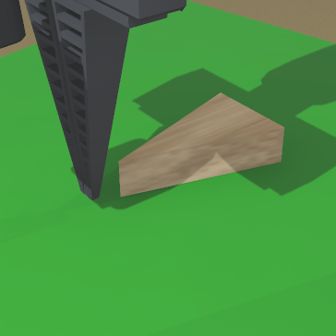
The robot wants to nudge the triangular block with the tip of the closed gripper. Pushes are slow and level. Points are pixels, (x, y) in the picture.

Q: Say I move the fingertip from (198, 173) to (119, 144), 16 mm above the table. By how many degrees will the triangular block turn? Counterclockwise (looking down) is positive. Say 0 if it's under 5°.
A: -33

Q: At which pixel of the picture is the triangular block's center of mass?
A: (209, 142)

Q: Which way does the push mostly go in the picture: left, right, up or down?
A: left
